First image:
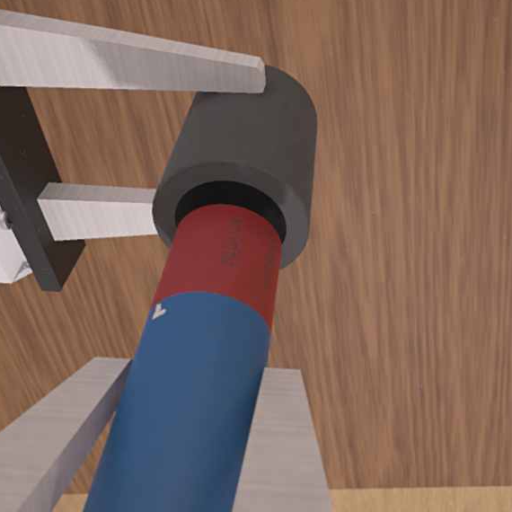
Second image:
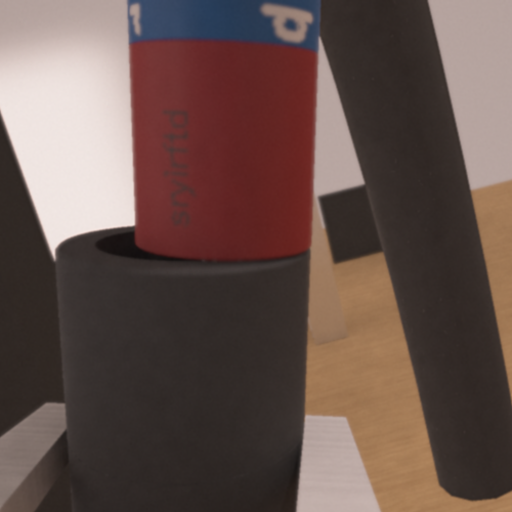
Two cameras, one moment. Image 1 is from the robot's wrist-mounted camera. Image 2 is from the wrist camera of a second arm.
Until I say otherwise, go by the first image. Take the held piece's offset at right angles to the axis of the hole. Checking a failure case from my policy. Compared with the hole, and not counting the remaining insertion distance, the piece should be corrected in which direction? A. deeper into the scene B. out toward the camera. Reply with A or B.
B
